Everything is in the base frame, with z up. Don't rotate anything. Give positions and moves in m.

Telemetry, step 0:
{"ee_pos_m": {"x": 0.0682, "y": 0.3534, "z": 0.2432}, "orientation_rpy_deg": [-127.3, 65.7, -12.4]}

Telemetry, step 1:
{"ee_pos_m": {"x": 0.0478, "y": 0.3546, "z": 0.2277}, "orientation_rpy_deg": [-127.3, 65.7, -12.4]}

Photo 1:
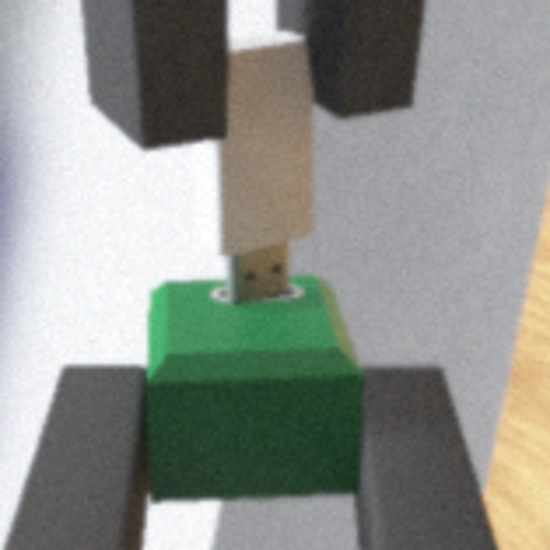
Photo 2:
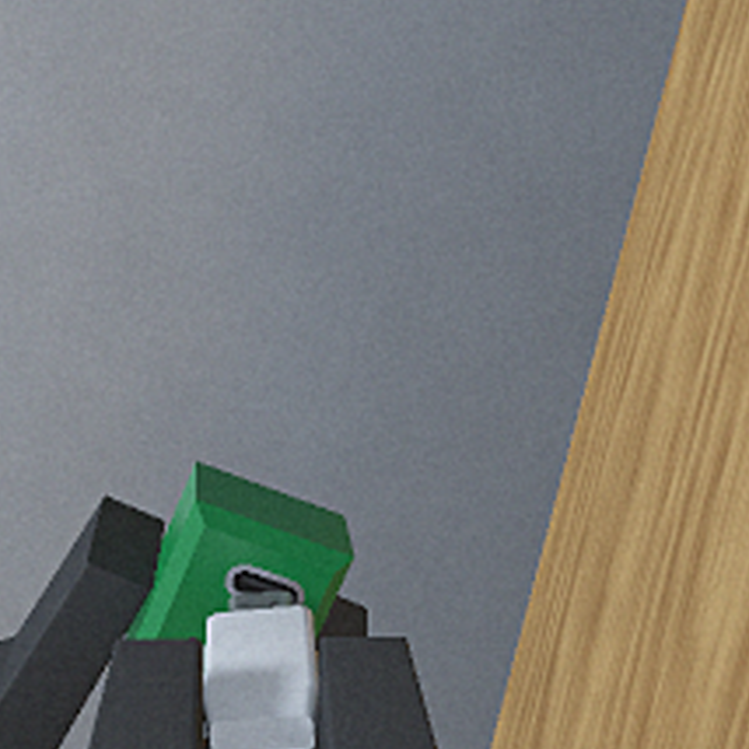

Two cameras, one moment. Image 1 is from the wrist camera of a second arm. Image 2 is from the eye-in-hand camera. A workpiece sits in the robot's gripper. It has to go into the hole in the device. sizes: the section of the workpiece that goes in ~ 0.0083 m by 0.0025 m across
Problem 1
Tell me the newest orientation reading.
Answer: [-127.3, 65.7, -12.4]
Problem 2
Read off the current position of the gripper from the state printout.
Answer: {"x": 0.0478, "y": 0.3546, "z": 0.2277}
